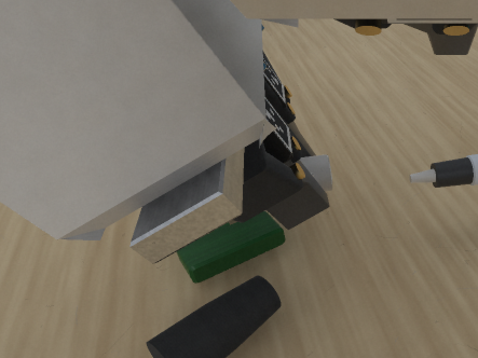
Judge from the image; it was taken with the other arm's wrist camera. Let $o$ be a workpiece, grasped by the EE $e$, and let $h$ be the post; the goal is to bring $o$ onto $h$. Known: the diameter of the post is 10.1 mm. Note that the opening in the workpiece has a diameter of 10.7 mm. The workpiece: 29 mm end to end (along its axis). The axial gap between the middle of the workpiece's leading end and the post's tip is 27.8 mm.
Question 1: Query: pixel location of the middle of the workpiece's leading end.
(330, 172)
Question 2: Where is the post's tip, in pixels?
(410, 178)
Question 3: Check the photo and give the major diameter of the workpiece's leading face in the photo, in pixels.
36 px
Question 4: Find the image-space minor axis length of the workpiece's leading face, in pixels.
2 px
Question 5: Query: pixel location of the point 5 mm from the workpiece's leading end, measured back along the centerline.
(315, 174)
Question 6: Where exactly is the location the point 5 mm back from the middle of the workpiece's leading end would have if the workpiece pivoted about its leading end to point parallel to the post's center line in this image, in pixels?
(315, 174)
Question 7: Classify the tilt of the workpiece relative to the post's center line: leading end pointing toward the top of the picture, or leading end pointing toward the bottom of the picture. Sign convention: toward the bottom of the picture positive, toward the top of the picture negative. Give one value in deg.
0
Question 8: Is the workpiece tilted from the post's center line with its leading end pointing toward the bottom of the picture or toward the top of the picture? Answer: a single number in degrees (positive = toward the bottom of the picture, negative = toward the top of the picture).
0
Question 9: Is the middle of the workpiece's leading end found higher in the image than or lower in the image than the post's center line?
Higher
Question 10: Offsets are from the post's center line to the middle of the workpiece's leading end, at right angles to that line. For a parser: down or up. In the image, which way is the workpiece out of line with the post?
up
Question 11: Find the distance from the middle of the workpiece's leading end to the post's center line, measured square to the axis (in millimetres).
6.1 mm
